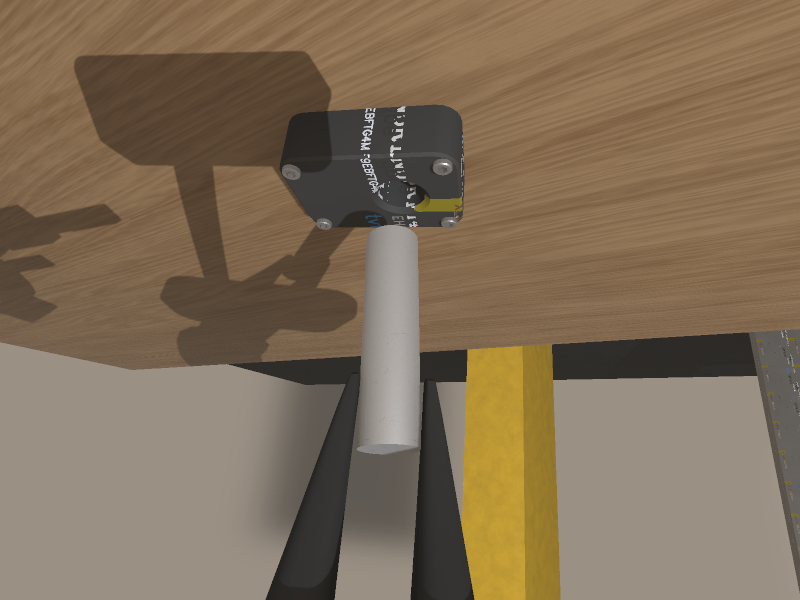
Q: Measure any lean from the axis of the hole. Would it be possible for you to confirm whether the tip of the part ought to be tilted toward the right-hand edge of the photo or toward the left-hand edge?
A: It ought to be tilted toward the right-hand edge.

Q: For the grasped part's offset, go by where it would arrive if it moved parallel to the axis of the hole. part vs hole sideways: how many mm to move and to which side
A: 1.6 mm, right

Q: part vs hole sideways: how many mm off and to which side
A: 1.6 mm, left

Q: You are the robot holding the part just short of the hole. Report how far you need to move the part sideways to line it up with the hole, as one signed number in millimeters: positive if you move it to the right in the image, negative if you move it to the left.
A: +1.6 mm

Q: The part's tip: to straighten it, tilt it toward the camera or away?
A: Toward, by 8°.

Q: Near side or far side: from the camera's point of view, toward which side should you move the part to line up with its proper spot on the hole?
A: Far side

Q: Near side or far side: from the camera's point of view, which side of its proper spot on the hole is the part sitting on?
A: Near side

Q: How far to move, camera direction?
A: 6.1 mm away from the camera.
